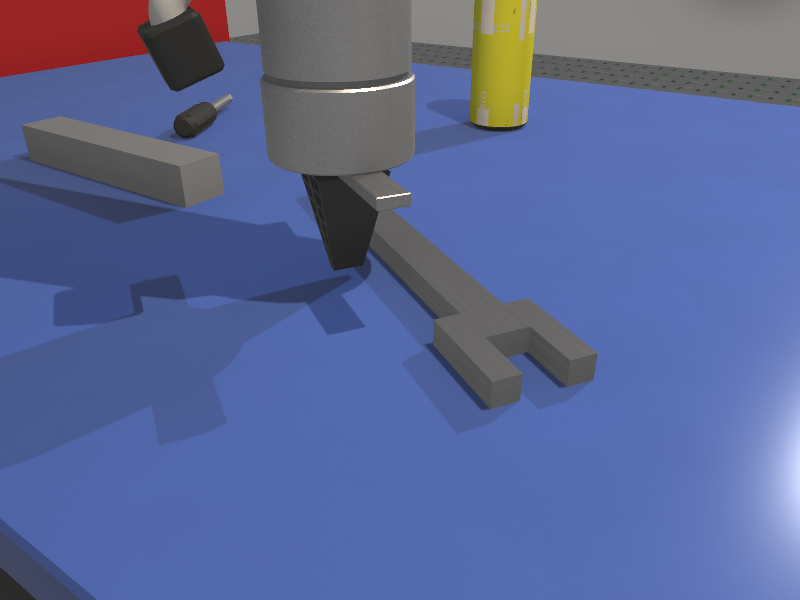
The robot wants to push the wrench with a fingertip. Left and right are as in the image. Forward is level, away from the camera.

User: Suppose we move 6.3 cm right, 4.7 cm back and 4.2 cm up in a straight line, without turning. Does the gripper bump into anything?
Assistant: No
